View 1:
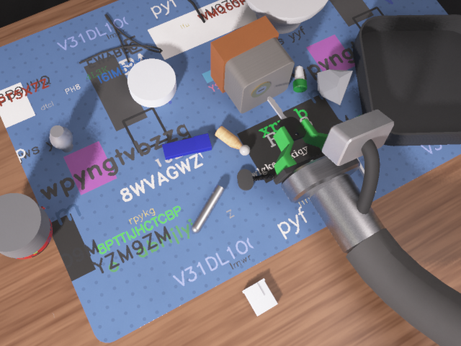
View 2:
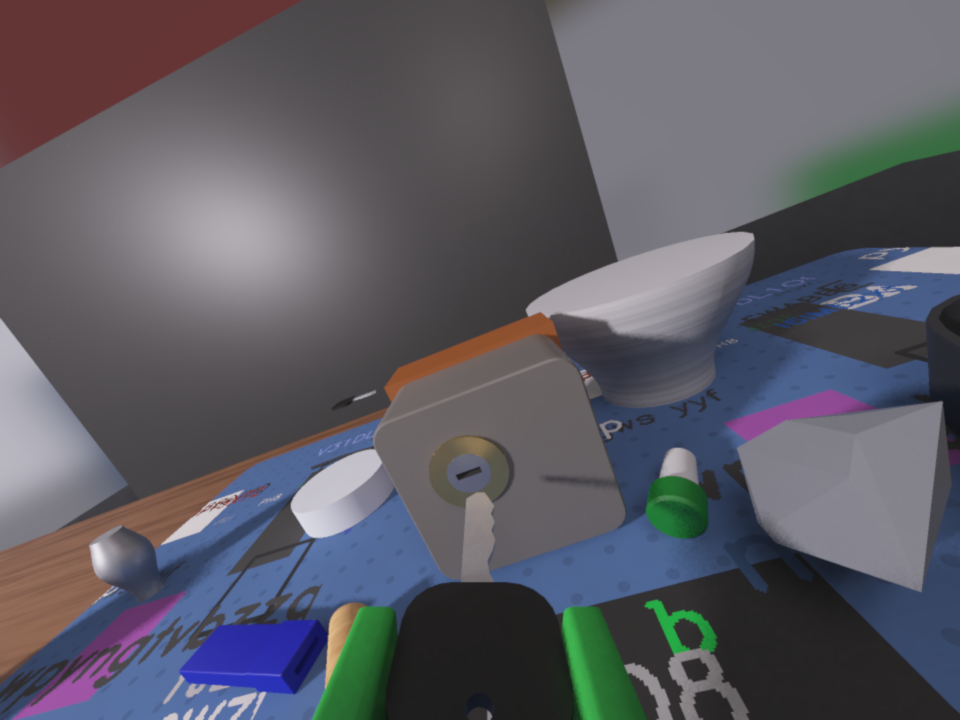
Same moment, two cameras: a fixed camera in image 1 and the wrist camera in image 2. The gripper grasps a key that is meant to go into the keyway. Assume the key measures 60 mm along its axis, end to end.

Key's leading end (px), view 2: [480, 495]
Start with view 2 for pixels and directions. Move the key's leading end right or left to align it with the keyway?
Left
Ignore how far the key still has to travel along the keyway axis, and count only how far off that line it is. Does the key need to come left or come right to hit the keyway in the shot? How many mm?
Left, 3.5 mm
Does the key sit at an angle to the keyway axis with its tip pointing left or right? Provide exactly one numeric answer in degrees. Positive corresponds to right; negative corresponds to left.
1
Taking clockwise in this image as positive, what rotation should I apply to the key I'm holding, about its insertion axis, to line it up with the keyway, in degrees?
-22°
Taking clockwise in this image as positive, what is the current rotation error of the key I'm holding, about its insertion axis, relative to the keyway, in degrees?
+22°
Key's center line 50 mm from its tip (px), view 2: [479, 681]
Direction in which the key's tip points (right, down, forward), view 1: [-0.52, -0.79, 0.32]
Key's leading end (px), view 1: [268, 97]
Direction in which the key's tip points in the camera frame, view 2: [0.00, -0.25, 0.97]
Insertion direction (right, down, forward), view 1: [-0.52, -0.80, 0.28]
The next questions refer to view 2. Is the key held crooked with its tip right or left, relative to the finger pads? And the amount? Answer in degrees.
0 degrees
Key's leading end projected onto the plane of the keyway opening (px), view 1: [263, 89]
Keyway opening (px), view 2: [468, 473]
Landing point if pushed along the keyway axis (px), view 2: [480, 474]
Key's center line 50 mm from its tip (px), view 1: [294, 131]
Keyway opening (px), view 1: [261, 90]
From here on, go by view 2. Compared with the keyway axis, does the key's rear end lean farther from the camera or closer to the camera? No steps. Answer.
Closer
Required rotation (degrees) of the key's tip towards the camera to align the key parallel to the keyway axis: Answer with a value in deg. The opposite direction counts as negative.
2
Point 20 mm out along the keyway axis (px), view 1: [270, 103]
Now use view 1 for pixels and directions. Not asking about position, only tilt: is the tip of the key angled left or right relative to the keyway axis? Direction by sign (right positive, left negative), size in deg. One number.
-1
